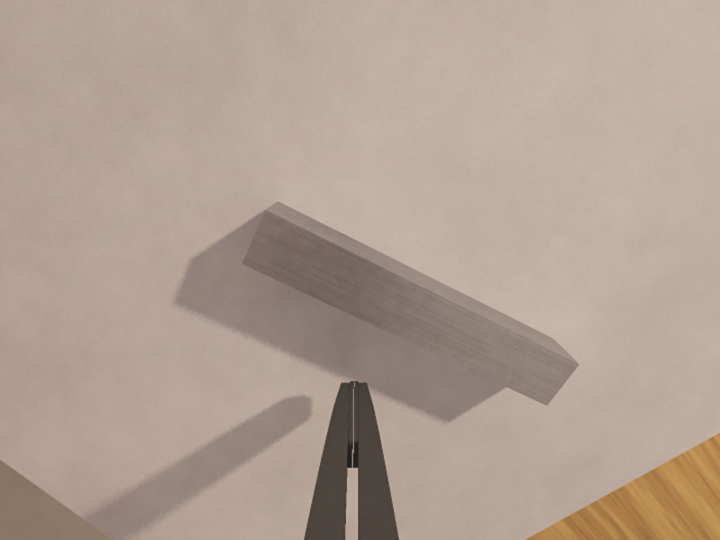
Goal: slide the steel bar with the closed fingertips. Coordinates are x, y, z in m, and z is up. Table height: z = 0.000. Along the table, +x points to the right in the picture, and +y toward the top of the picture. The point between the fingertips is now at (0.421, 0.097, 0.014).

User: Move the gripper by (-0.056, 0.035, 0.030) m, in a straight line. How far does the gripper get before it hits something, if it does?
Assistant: All the way

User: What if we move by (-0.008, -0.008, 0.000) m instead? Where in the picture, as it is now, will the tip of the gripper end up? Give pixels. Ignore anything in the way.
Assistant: (335, 408)

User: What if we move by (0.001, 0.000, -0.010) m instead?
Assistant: (355, 378)
